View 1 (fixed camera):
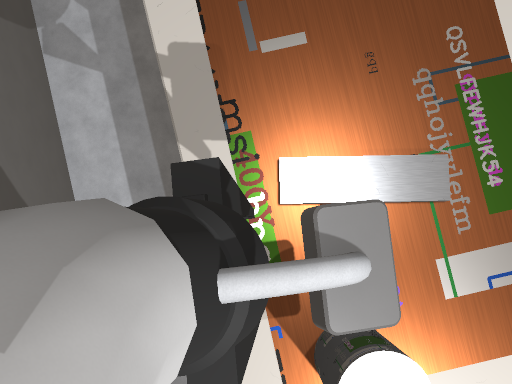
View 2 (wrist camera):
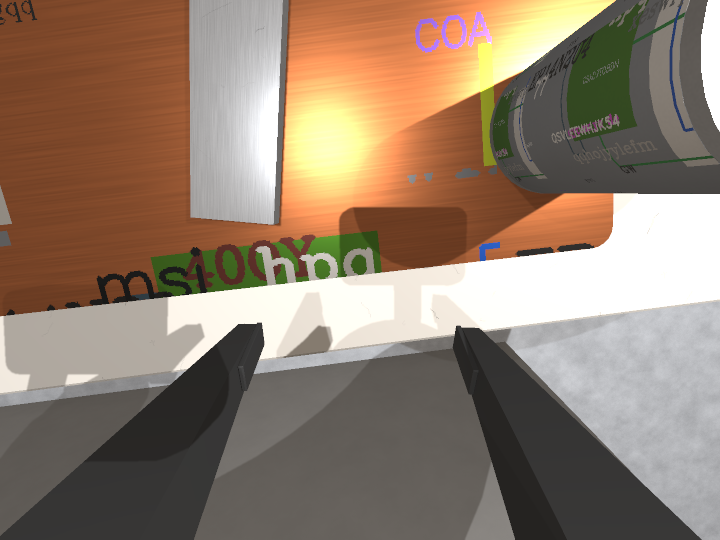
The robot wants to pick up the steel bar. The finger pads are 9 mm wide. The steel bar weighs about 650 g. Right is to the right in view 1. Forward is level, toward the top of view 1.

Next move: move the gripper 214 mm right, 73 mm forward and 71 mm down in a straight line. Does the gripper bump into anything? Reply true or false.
false
